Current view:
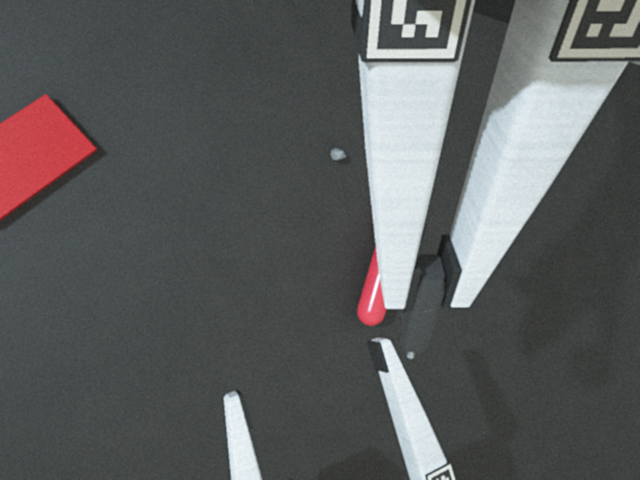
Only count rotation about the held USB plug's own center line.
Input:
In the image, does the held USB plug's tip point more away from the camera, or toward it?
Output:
Away
